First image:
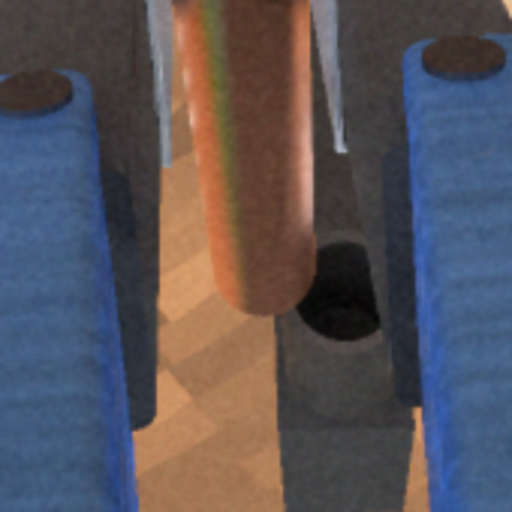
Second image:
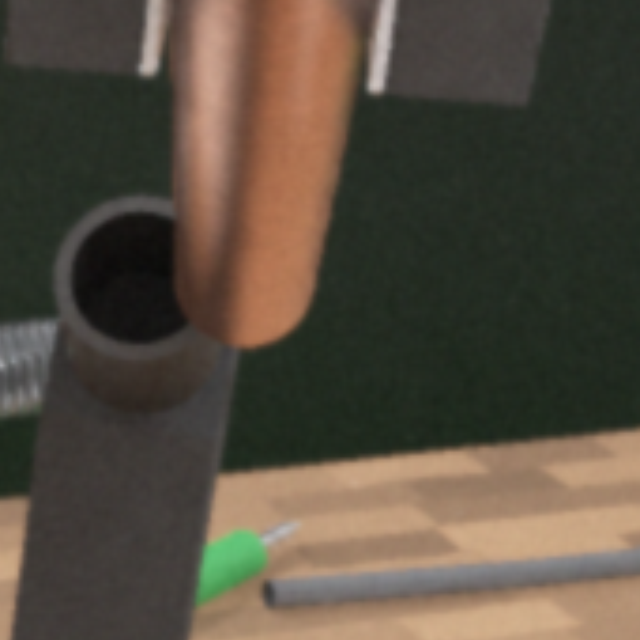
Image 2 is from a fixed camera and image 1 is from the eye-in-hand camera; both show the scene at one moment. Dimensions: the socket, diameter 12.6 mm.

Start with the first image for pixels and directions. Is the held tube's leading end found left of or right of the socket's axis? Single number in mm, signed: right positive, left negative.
-10
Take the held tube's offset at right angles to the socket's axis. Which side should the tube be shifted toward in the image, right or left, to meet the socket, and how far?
Right, 10 mm
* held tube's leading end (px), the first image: (263, 267)
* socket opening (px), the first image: (344, 290)
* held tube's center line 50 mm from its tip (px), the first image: (247, 71)
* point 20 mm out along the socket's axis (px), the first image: (345, 226)
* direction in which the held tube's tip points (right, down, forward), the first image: [0.05, 0.57, 0.82]
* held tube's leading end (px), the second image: (244, 279)
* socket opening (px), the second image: (138, 277)
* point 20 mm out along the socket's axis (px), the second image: (134, 220)
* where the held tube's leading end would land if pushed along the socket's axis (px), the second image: (242, 298)
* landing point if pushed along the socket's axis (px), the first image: (265, 288)
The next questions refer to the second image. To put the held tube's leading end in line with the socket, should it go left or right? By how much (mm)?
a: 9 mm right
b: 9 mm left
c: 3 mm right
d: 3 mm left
b
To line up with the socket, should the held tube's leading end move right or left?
left
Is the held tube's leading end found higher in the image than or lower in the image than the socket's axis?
lower
